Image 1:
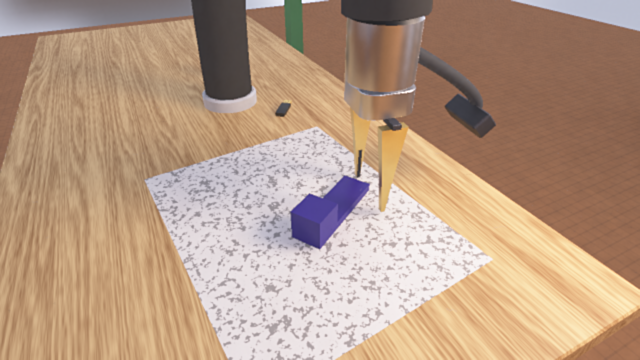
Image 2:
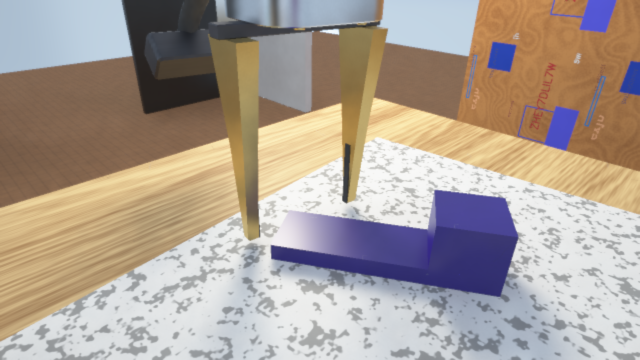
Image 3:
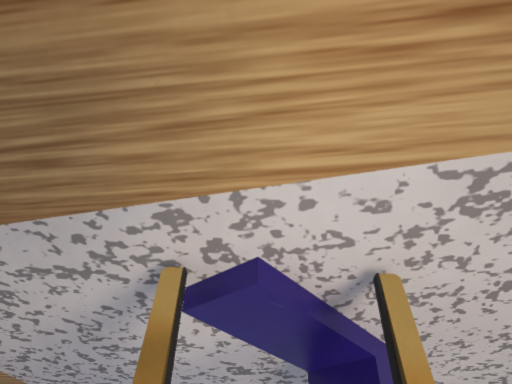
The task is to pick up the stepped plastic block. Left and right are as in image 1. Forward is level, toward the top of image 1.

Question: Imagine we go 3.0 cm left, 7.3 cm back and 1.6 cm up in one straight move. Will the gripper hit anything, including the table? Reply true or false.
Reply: true
